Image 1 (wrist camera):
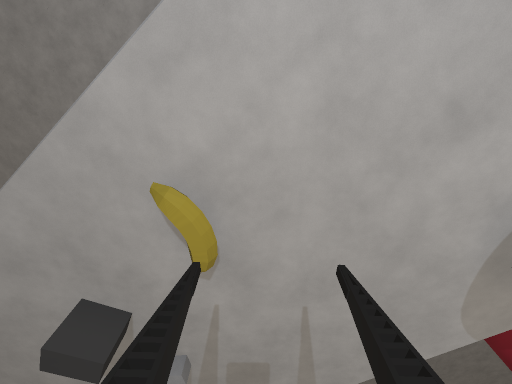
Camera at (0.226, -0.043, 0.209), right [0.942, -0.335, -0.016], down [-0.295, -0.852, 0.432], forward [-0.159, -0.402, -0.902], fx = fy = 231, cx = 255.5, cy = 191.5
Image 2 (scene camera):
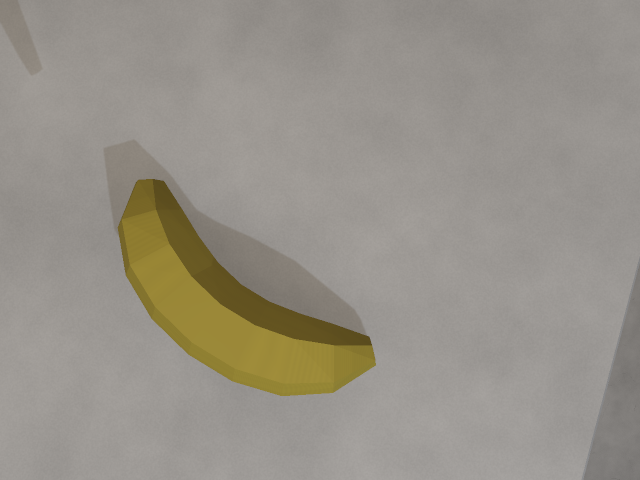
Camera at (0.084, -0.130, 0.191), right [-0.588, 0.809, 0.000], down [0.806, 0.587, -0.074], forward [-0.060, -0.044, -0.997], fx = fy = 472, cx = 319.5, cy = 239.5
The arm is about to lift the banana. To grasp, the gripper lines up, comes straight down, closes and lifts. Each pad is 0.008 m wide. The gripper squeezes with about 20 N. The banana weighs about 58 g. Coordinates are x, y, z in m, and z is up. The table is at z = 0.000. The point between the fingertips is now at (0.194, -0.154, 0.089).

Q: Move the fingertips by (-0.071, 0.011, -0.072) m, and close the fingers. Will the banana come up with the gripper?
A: No

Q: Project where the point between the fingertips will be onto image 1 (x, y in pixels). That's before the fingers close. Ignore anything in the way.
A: (194, 224)

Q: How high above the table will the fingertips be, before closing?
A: 0.018 m

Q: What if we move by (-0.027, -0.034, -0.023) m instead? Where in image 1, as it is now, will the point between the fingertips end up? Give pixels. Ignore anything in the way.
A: (250, 284)

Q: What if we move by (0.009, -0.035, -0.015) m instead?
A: (292, 282)

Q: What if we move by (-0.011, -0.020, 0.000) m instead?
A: (263, 291)

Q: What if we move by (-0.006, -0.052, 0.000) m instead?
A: (282, 318)

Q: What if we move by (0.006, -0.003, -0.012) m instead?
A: (276, 257)

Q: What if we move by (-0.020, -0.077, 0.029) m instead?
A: (276, 381)

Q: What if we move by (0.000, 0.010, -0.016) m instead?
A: (263, 241)
